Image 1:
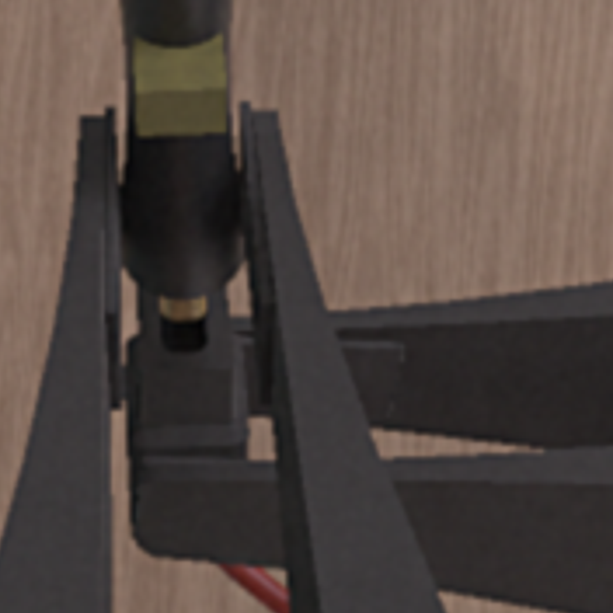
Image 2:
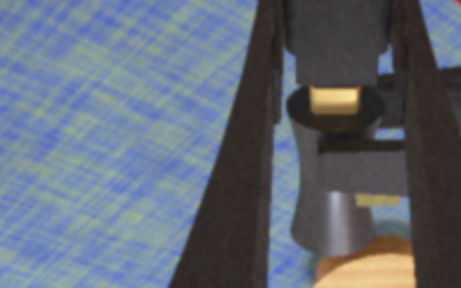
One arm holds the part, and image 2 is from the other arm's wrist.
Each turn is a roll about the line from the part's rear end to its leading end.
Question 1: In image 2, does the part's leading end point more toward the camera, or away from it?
toward
